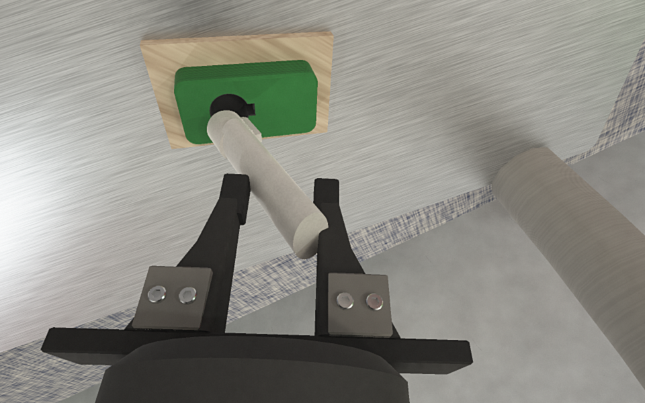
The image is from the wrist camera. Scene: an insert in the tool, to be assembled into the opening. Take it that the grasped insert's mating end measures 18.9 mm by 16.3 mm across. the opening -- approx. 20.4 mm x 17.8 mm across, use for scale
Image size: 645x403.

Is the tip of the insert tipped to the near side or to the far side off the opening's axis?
far side
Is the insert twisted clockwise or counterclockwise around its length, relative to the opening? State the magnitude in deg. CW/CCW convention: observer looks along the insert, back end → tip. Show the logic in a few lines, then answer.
Across its tip, its midline runs from (205, 130) to (241, 121)
Matched to the opening, that would run from (205, 130) to (241, 120)
So it's rolled about 1° clockwise
Final answer: clockwise, 1 degree
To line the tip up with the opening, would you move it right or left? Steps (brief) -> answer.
Tip at (223, 125), opening at (229, 111)
Gap along the axis ≈ 12.4 mm
Pushed straight in, it lands at (221, 111)
Its miss has a component of 7.9 px left
Scale that way ≈ 2.17 px/mm
Offset = 7.9 / 2.17 = 3.6 mm
Final answer: right
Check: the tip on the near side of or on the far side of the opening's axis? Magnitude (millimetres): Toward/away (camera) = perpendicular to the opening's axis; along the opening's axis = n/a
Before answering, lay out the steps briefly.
Tip at (223, 125), opening at (229, 111)
Gap along the axis ≈ 12.4 mm
Pushed straight in, it lands at (221, 111)
Its miss has a component of 1.0 px to the near side
Scale that way ≈ 1.89 px/mm
Offset = 1.0 / 1.89 = 0.5 mm
Final answer: near side, 0.5 mm
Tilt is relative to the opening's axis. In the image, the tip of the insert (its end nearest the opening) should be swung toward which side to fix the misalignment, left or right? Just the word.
right
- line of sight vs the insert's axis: 34 degrees
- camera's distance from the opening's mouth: 18.2 cm
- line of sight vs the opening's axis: 31 degrees
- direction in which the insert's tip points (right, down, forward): [-0.53, -0.59, 0.61]
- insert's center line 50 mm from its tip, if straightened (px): (232, 202)
